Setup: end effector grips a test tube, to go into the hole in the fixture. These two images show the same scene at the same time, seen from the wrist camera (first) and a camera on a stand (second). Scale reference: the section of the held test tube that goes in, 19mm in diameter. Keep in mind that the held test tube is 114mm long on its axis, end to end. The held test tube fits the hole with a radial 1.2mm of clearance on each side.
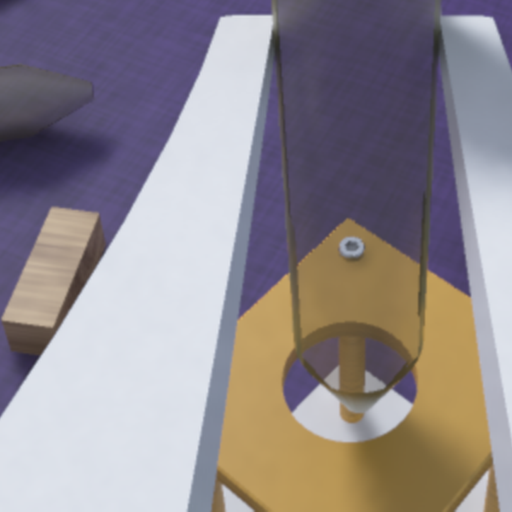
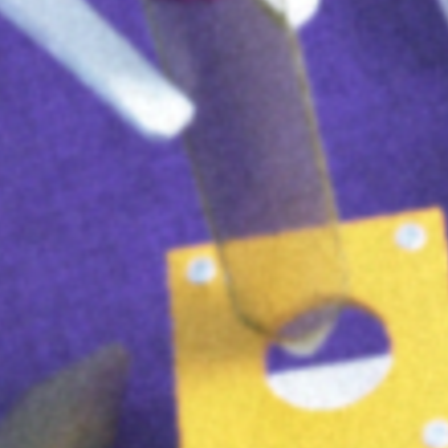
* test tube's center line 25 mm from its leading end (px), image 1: (358, 302)
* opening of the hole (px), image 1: (349, 379)
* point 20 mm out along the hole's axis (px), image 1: (349, 303)
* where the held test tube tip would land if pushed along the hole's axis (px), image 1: (359, 399)
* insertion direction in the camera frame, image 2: [0.02, 0.58, 0.82]
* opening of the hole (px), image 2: (326, 349)
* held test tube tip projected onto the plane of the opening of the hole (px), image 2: (304, 343)

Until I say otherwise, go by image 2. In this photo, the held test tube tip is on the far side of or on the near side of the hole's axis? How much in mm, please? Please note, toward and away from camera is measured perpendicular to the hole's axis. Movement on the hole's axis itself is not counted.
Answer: 2 mm to the far side

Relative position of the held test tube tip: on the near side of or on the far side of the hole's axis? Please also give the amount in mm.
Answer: 2 mm to the far side
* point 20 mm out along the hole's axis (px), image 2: (310, 284)
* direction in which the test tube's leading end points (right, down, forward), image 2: [0.01, 0.58, 0.81]
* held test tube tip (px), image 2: (304, 342)

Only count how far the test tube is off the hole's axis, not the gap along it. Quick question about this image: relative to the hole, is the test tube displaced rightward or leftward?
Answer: It's displaced leftward.

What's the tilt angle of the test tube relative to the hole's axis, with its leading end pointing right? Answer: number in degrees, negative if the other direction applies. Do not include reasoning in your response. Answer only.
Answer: 0

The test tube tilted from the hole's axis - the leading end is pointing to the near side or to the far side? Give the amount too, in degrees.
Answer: 0°
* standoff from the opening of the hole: 0 mm
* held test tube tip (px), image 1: (359, 399)
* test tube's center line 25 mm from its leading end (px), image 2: (283, 259)
